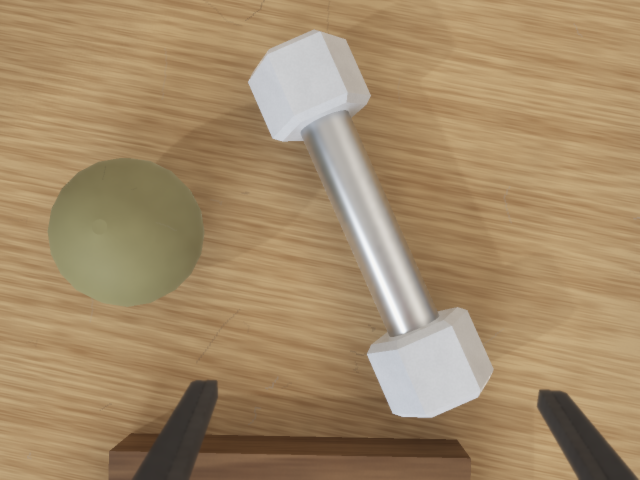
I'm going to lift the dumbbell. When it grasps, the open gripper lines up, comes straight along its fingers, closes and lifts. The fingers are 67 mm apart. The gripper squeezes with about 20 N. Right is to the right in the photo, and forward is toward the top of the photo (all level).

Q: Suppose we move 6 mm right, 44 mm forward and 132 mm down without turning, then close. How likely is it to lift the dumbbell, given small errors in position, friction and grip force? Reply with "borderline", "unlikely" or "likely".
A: unlikely
